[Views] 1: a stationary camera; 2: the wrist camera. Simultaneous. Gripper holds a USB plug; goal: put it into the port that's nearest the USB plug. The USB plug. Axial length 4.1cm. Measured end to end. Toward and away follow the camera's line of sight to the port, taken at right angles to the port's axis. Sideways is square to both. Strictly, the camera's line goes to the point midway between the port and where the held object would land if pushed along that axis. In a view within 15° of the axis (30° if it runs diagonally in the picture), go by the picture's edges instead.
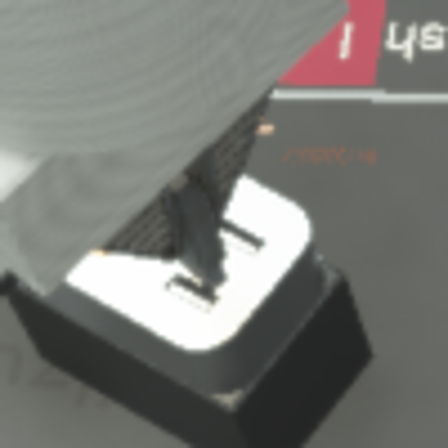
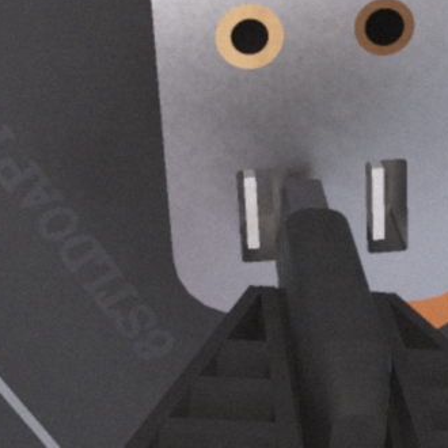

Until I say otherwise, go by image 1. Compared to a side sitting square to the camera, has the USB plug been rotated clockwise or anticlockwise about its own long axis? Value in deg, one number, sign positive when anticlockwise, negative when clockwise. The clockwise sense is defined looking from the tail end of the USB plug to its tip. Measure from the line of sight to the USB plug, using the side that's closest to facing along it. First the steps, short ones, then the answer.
Across its tip, its midline runs from (194, 278) to (210, 263)
Square to the camera, that would run from (192, 274) to (212, 266)
So it's rolled about 26° anticlockwise
=> 26
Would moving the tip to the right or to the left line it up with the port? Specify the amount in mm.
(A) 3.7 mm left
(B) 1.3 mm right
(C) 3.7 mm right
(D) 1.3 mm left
A
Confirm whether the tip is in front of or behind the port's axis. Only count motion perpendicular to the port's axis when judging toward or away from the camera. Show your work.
Image 1: tip at (202, 270), port at (191, 292)
Image 2: tip at (297, 222), port at (259, 216)
Let g be the gap along the axis, d the offset away from image 1's camera, and s the offset to the right in image 1
s ≈ 3.7 mm
In image 1 it looks 3.3 mm out along the axis: 0.52 g + 0.85 d - 0.01 s = 3.3
In image 2 it looks 1.5 mm out along the axis: 0.47 g - 0.7 d + 0.53 s = 1.5
Solving: g = 2.5 mm, d = 2.4 mm
=> Behind
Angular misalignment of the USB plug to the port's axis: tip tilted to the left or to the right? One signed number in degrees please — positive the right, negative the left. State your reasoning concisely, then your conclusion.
Tip at (202, 270)
30 mm back along its center line: (174, 200)
If it were straight, that would be at (171, 198)
The difference has a component of 1.9 px to the right
At about 5.19 px/mm, that's 1.9 / 5.19 = 0.4 mm
Its tail end leans asin(0.4 / 30) = 1° that way, so its tip points to the left
=> -1
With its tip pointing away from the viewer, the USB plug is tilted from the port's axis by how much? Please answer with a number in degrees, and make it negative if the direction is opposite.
1
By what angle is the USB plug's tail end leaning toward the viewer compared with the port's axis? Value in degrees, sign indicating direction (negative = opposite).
1
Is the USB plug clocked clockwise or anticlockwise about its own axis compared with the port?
Clockwise
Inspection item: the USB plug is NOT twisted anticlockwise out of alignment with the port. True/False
True
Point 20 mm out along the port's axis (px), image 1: (170, 245)
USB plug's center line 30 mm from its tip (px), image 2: (333, 382)
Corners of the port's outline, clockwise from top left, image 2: (236, 170), (278, 167), (282, 260), (241, 263)
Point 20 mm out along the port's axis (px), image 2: (274, 306)
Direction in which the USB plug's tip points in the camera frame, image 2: [-0.03, -0.34, 0.94]
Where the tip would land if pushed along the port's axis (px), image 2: (295, 213)
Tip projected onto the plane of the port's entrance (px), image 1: (204, 276)
